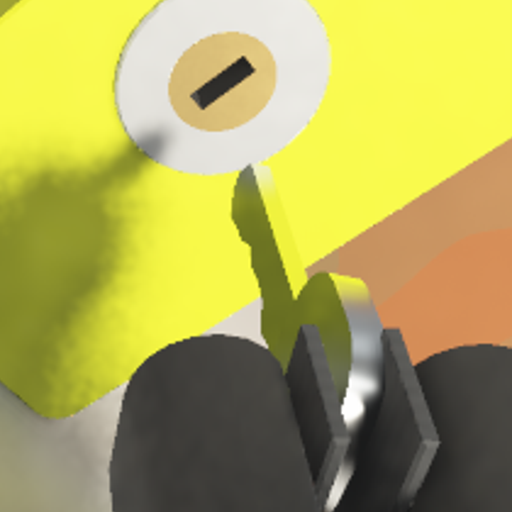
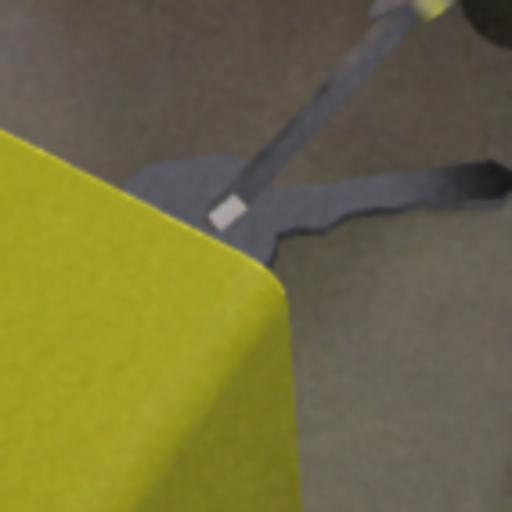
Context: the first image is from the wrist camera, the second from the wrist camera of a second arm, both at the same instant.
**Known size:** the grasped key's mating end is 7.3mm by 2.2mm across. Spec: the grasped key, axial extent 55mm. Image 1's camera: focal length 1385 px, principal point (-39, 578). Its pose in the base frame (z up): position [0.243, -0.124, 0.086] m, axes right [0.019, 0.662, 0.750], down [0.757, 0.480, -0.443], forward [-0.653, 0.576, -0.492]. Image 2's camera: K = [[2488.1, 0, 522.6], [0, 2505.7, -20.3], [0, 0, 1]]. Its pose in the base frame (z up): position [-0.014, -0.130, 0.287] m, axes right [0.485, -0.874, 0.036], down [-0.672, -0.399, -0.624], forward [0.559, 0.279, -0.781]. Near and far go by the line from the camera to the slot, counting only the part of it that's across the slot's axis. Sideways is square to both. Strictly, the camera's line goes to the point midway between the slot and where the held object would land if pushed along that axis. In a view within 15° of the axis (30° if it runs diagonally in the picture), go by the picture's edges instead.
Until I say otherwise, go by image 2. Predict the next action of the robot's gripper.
Tilt the grasped key's back end 5 degrees to the left and 6 degrees away from the viewer, pivoting on its leading end. Twist it 36 degrees clockwise, as seen from its back end. Shift the grasped key 0.7 mm to the right and 1.2 mm toward the viewer. Then guide it straight in.
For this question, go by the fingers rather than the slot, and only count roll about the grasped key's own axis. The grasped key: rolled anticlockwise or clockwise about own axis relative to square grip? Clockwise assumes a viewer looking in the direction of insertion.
Clockwise
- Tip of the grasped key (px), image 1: (245, 182)
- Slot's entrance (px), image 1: (222, 83)
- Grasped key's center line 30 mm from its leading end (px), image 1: (287, 320)
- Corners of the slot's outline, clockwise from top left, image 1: (189, 95), (243, 54), (256, 70), (202, 110)
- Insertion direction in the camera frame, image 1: [-0.02, -0.76, 0.65]
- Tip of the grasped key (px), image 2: (210, 224)
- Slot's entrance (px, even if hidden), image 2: (118, 356)
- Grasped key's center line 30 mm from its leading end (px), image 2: (376, 43)
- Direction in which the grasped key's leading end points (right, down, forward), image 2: [-0.59, 0.66, -0.47]
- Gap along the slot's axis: 19.3 mm
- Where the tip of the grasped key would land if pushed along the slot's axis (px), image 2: (110, 355)
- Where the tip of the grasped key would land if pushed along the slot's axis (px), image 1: (221, 93)
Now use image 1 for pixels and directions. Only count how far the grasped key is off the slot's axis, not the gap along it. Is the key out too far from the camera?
Yes
